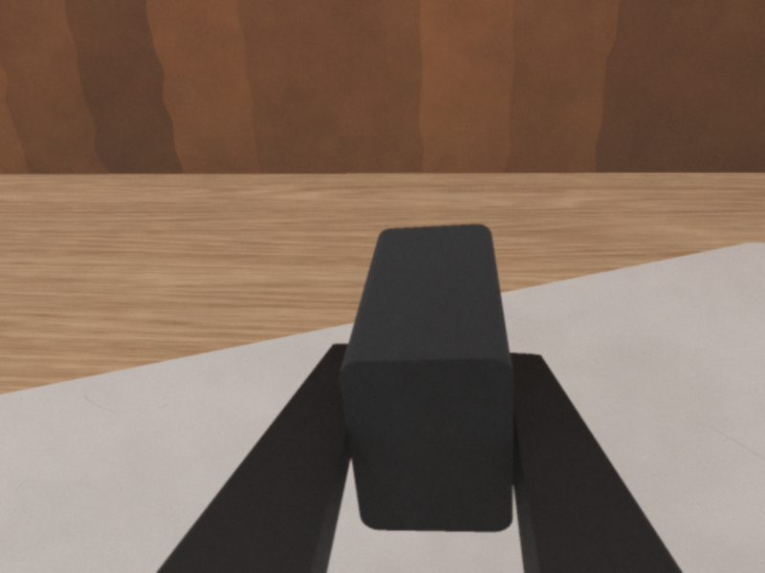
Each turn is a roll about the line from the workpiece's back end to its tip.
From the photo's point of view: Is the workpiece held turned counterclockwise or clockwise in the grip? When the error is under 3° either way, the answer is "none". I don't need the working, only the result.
counterclockwise
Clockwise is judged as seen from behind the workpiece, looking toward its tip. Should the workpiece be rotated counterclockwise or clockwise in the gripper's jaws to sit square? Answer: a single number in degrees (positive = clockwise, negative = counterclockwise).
+5
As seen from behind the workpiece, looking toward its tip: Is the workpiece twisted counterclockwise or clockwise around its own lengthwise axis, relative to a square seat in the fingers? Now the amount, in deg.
5° counterclockwise
